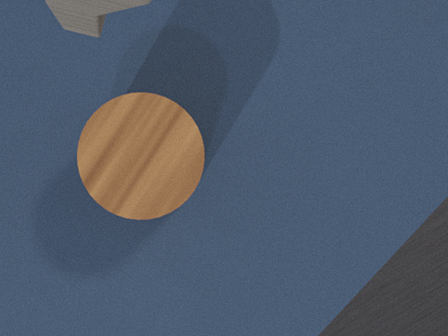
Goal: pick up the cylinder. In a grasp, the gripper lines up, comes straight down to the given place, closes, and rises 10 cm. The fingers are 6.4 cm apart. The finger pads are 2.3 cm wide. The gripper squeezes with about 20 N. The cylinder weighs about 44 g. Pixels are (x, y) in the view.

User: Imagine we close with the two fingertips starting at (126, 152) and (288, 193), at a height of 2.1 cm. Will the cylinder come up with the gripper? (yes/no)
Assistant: no
